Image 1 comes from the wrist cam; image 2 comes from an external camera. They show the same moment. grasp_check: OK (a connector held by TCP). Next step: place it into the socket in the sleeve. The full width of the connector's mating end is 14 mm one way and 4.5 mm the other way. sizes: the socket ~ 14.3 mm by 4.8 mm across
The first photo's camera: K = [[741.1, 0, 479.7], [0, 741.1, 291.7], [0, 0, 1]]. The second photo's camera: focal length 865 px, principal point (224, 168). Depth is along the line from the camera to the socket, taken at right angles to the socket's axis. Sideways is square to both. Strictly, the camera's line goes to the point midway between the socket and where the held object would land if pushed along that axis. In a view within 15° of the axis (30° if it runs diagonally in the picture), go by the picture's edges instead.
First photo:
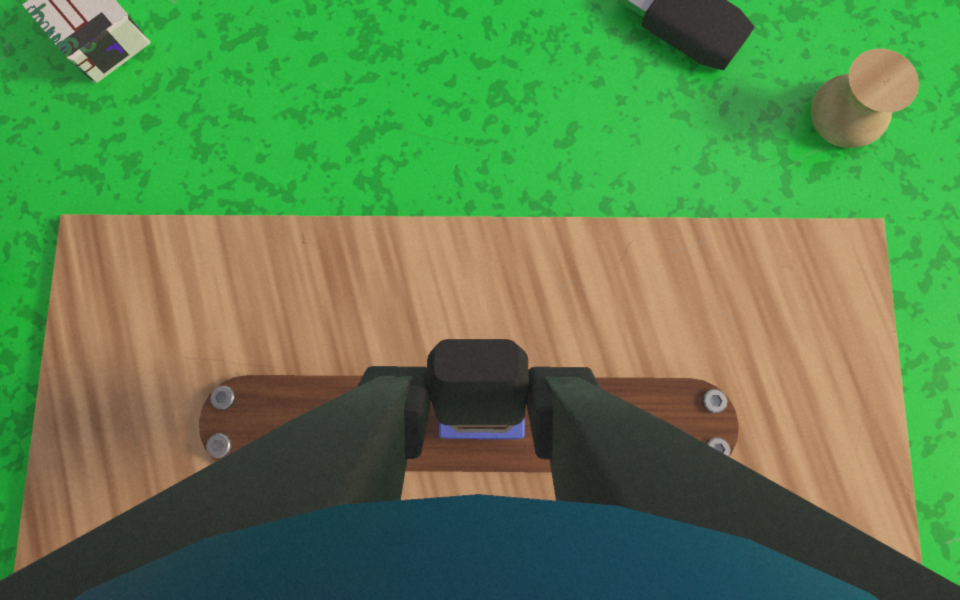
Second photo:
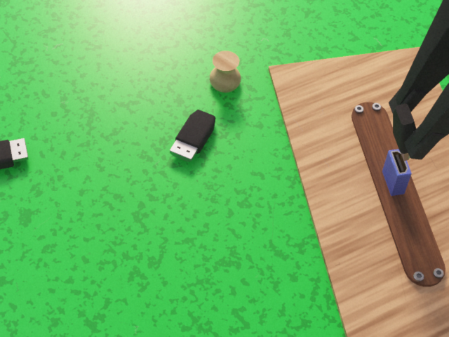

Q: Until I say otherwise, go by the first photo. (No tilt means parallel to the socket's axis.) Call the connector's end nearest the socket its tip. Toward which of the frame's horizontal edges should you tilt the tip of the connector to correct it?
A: Toward the top edge
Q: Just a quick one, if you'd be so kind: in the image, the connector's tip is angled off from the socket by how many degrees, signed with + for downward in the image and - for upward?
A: +11°
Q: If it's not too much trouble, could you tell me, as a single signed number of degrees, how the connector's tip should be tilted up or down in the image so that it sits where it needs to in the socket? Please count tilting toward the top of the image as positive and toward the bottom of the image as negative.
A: +11°
